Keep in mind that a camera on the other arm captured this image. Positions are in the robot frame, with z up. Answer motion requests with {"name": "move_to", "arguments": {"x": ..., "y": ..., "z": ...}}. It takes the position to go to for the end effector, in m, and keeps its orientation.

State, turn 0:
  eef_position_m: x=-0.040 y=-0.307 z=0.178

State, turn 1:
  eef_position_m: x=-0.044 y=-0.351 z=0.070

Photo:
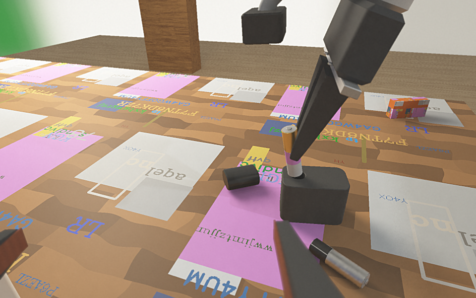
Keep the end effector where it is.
{"name": "move_to", "arguments": {"x": -0.044, "y": -0.351, "z": 0.070}}
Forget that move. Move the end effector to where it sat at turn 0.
{"name": "move_to", "arguments": {"x": -0.040, "y": -0.307, "z": 0.178}}
